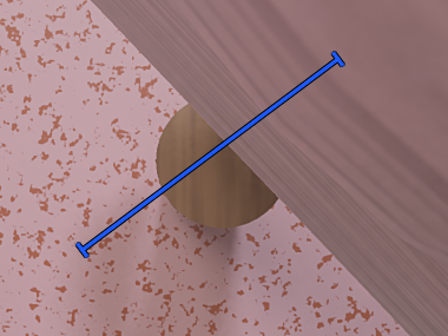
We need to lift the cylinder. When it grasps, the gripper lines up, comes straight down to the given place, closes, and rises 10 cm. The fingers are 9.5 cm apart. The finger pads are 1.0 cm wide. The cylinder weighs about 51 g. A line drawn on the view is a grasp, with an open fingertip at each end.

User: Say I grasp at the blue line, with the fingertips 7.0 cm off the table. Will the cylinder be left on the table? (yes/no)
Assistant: no
